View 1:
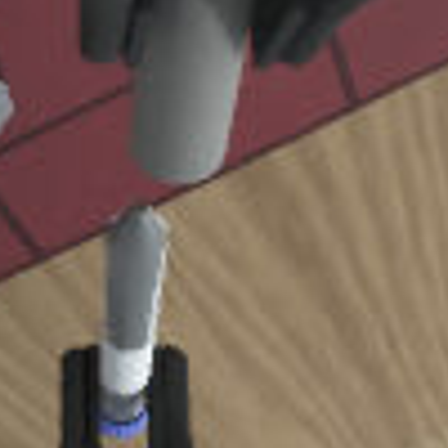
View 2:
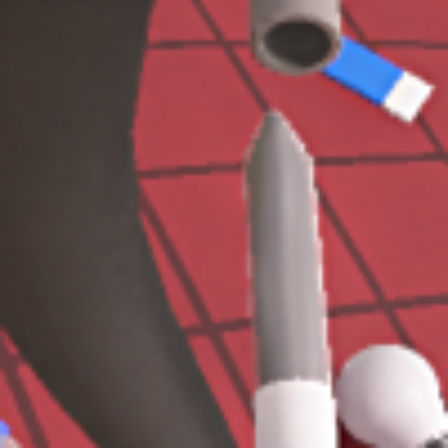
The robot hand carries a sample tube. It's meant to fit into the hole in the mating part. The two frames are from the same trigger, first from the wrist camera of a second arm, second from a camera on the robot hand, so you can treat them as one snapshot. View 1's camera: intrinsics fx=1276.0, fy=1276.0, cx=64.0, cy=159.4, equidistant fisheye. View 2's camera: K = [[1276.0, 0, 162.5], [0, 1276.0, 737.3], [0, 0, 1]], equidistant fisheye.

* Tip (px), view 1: (139,206)
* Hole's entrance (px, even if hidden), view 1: (176,146)
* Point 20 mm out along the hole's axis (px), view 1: (164,228)
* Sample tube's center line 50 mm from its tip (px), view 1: (127,341)
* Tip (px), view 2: (272,115)
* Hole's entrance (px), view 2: (296,45)
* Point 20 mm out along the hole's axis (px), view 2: (304,144)
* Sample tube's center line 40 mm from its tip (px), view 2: (291,373)
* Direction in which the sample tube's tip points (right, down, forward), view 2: [-0.02, -0.98, 0.19]
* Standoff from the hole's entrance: 15 mm
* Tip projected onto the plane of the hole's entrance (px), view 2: (268,44)
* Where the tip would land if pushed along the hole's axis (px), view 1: (146,145)
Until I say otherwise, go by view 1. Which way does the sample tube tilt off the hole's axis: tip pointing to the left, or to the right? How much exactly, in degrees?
Left, 1°
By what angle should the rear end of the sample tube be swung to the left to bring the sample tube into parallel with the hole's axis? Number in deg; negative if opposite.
1
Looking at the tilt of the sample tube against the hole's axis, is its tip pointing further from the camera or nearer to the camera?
Nearer
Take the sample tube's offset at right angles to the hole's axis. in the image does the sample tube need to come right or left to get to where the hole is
right
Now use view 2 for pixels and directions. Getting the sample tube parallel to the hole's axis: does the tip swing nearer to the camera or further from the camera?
Further
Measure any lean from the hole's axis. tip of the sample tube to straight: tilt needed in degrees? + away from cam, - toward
+6°
